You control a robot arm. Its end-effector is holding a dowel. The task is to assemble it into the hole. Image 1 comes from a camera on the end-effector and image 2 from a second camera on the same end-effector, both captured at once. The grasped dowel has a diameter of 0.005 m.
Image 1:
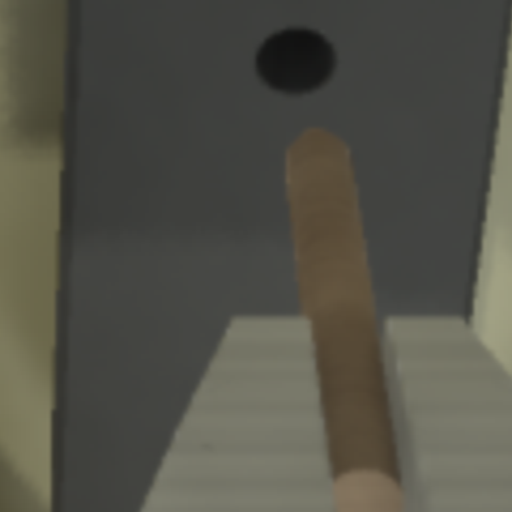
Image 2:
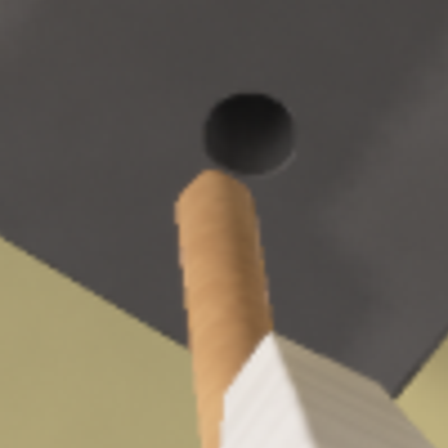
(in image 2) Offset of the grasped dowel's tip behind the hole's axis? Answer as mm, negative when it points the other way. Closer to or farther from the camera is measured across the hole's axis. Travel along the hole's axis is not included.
-0.1

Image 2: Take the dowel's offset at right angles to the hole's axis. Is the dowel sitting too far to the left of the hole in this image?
Yes

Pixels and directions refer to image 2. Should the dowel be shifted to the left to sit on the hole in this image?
No

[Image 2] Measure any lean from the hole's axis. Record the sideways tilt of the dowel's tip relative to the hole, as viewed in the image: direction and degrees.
Left, 6°

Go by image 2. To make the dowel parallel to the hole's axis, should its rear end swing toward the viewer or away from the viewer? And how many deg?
Toward, 2 degrees

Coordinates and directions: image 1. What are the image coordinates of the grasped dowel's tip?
(315, 140)

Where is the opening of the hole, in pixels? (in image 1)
(295, 61)

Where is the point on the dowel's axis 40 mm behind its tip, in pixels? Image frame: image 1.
(360, 480)

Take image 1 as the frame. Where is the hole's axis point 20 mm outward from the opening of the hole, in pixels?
(316, 226)

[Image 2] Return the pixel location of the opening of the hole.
(250, 135)

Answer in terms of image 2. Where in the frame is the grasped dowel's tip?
(212, 185)

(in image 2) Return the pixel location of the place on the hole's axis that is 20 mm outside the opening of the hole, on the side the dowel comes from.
(243, 288)

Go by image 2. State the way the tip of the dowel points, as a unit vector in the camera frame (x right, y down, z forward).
[0.00, -0.38, 0.92]

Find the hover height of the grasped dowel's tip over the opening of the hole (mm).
7.3 mm

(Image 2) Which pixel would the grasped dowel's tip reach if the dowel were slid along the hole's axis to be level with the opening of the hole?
(216, 132)

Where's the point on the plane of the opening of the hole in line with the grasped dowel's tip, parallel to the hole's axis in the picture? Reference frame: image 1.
(308, 82)
